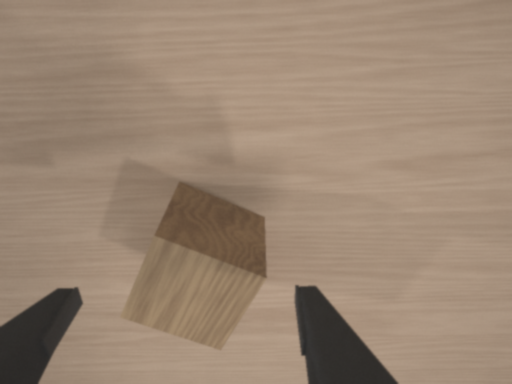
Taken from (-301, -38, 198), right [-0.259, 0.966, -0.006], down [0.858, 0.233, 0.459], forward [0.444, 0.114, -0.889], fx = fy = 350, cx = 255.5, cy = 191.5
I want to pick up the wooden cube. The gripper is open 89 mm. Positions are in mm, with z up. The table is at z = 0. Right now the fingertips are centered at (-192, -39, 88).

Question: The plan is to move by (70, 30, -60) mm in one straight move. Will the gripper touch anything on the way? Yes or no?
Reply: Yes

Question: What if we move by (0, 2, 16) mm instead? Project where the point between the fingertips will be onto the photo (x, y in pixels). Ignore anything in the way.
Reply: (183, 325)

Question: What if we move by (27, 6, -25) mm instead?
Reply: (198, 299)

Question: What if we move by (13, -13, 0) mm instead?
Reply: (151, 308)

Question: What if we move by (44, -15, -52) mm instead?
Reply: (165, 280)

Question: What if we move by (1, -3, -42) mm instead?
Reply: (196, 236)

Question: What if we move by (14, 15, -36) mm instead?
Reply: (222, 270)

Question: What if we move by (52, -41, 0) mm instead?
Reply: (80, 357)

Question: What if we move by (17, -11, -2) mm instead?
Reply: (157, 312)
